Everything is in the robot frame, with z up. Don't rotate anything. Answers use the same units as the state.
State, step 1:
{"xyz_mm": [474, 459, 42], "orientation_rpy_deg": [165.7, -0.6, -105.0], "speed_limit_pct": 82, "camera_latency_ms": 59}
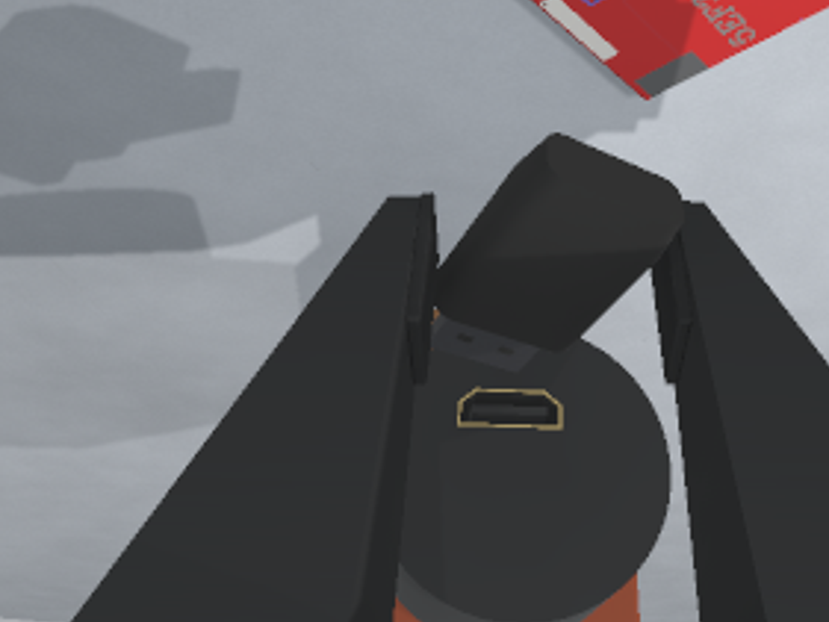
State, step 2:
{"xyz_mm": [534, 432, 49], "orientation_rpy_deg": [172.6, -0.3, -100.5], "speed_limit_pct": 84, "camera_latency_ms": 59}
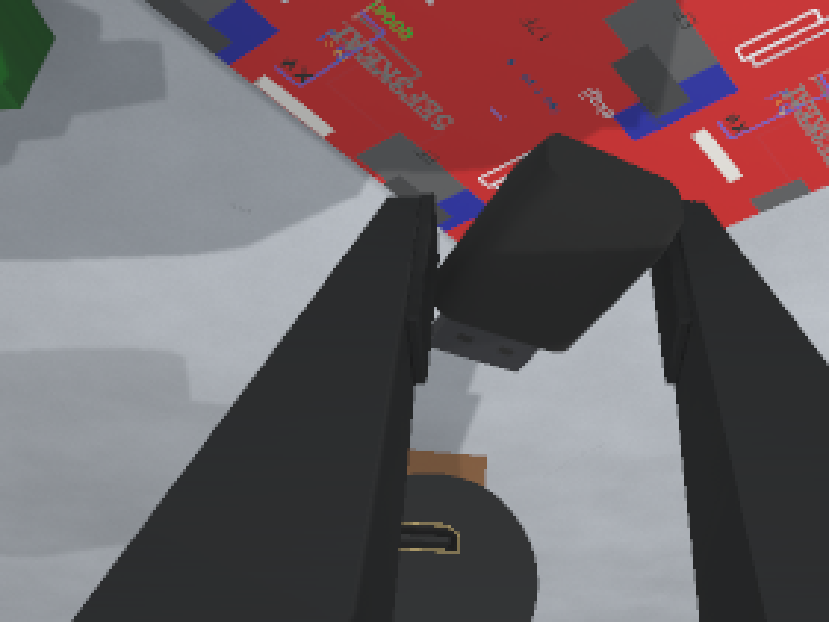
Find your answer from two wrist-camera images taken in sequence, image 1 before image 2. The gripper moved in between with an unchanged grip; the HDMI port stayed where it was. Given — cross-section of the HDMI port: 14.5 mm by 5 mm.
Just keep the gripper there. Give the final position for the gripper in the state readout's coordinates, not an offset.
[534, 432, 49]
